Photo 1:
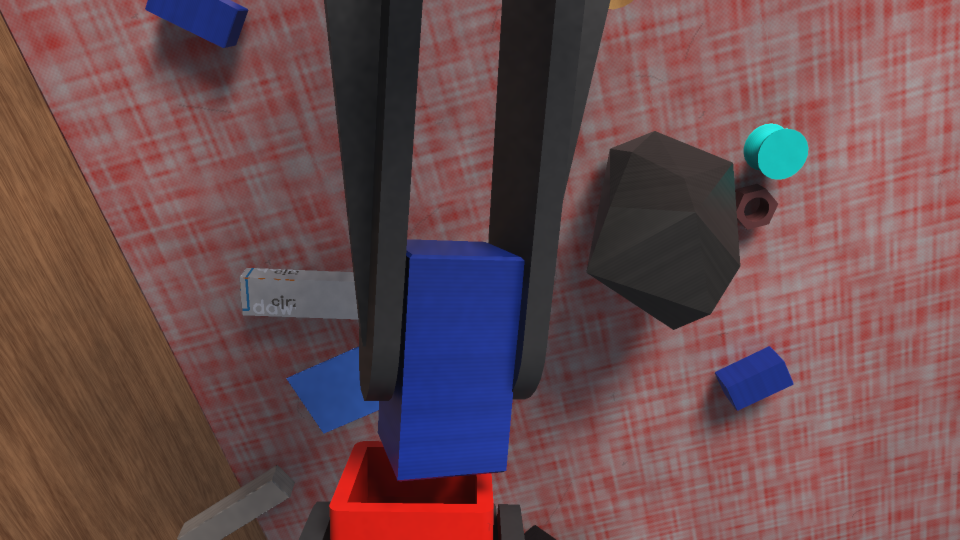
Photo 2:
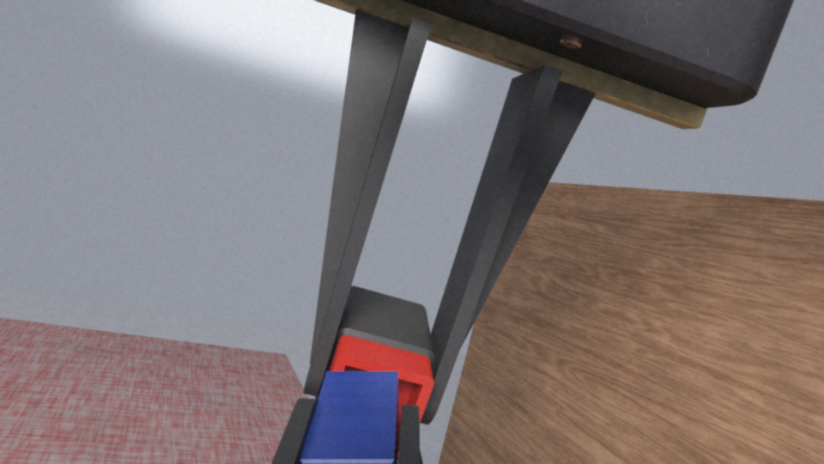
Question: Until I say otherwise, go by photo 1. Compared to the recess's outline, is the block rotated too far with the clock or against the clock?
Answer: against

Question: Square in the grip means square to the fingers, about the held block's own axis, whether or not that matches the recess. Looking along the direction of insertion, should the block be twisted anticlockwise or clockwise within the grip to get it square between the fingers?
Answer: clockwise

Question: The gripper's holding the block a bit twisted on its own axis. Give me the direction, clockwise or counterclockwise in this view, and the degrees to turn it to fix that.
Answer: Clockwise, 4°

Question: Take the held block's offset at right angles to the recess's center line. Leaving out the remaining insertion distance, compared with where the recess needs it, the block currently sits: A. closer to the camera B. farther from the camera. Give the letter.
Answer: A

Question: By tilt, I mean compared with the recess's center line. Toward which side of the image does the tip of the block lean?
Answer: Left

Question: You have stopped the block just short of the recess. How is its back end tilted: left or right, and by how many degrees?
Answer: Right, 3°

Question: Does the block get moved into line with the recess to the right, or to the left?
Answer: left
